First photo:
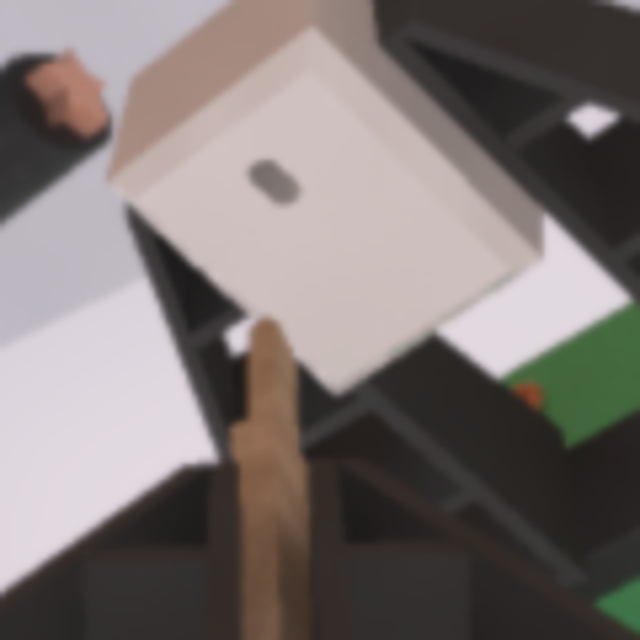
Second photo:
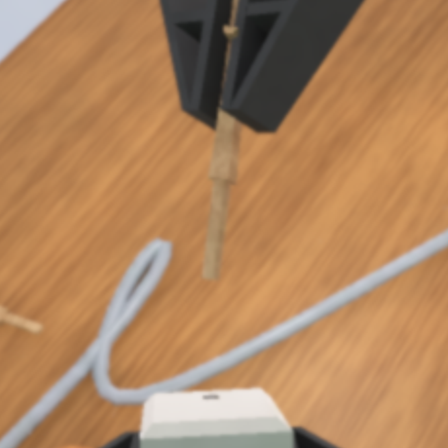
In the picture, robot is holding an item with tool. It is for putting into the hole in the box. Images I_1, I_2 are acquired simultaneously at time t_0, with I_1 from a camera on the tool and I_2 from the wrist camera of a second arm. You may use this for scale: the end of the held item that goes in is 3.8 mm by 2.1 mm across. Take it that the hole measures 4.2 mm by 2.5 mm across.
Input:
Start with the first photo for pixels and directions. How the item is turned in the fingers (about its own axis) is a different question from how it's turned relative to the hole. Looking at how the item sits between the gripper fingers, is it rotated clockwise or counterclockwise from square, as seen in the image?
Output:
Counterclockwise

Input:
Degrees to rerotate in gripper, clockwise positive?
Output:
+25°

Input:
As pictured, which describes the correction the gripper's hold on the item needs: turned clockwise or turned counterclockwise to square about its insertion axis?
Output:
It needs to be turned clockwise.

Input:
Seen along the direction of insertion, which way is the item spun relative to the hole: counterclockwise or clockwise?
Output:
It's spun clockwise.

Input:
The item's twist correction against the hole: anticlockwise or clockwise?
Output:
The twist correction is anticlockwise.

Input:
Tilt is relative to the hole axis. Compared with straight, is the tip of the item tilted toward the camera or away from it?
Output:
The tip is tilted 9° away from the camera.

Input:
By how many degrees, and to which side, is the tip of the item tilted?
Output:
4° to the left

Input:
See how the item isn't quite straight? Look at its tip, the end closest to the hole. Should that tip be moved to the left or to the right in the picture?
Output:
Right

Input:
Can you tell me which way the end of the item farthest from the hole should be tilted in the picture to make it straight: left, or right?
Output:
Left

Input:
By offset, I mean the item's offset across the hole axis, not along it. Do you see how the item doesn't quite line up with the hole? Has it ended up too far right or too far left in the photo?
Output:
It's ended up too far right.

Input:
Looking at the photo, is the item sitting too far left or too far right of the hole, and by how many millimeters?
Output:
Too far right, 1.3 mm
